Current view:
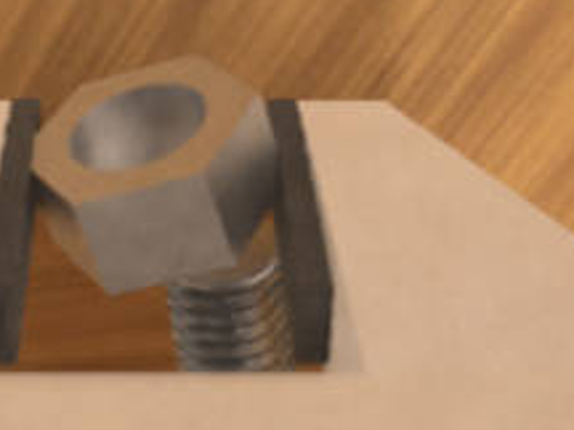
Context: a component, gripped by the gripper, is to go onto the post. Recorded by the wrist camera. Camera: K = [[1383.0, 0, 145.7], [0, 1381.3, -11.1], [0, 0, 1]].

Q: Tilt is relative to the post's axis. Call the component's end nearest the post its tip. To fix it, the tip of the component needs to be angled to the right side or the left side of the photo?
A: It needs to be angled to the left side.

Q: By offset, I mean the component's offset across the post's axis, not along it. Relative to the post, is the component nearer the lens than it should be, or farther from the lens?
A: Nearer

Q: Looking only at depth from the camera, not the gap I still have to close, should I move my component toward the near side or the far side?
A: Toward the far side.

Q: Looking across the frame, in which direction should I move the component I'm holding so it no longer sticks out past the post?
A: To the right.
